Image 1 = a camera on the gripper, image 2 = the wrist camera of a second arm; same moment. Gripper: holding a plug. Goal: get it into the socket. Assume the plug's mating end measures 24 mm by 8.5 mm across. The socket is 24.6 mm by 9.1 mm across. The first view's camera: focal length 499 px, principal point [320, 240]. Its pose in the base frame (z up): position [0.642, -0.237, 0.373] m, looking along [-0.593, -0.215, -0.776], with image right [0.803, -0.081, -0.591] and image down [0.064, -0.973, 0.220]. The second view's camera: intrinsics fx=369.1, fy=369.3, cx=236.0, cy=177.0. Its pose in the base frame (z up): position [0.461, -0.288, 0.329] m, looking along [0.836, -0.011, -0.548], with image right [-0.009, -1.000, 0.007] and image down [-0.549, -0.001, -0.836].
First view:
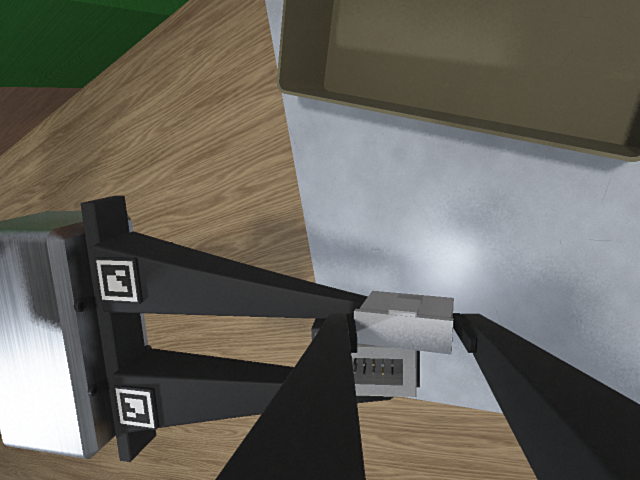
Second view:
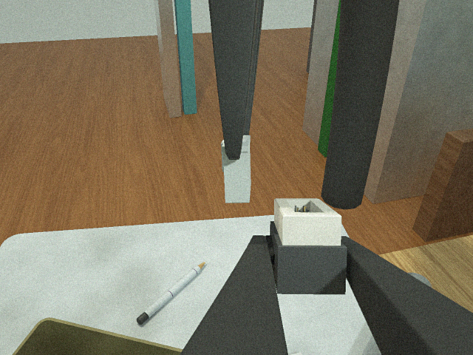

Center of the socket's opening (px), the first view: [363, 371]
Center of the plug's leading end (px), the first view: [411, 307]
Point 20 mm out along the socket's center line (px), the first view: [359, 405]
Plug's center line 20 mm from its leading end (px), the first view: [401, 331]
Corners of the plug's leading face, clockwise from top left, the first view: [372, 290], [454, 297], [452, 325], [372, 316]
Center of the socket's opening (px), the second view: [303, 205]
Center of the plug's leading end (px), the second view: [239, 193]
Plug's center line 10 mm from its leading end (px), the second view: [238, 167]
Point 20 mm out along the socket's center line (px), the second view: [304, 147]
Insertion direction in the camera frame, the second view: [0.00, 1.00, 0.09]
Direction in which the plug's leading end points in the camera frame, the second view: [0.04, 0.97, 0.25]
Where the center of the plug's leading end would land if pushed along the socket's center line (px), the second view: [239, 198]
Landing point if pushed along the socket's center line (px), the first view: [411, 305]

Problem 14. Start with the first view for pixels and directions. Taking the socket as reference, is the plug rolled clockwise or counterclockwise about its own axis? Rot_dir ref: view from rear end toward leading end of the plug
Clockwise

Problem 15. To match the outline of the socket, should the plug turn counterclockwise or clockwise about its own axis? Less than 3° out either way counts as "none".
none

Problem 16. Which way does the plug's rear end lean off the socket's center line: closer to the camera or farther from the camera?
Closer

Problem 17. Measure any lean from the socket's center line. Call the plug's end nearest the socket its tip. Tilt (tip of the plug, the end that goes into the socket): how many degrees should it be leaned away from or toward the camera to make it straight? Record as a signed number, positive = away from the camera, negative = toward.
-2°

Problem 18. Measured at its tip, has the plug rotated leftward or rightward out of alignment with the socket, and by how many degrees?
Rightward, 9°

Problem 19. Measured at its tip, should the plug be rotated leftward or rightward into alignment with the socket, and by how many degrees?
Leftward, 9°

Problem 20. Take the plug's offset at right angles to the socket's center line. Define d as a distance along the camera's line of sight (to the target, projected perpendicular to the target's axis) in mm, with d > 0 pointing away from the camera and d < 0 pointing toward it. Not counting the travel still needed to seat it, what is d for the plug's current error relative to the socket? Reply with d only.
-23.2

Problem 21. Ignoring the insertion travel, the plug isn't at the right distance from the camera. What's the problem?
It's too close to the camera.
